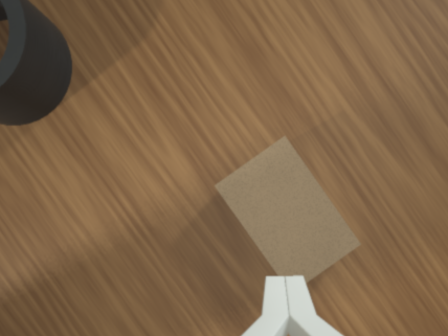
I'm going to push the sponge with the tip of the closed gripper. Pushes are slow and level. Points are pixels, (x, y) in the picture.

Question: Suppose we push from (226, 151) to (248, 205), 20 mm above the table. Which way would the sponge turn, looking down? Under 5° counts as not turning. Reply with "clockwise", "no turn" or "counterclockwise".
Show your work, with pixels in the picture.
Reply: In the picture, it goes mostly down.
The center of mass is at (286, 215).
The push's line passes left of the center of mass.
Pushing down, left of the center of mass, turns it counterclockwise.
Answer: counterclockwise
